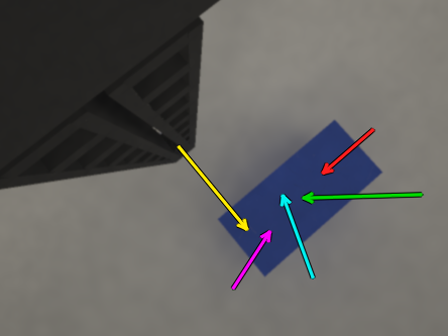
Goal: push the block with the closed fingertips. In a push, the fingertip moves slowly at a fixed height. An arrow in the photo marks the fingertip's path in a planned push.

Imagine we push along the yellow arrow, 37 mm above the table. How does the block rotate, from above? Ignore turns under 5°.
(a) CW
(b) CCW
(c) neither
b
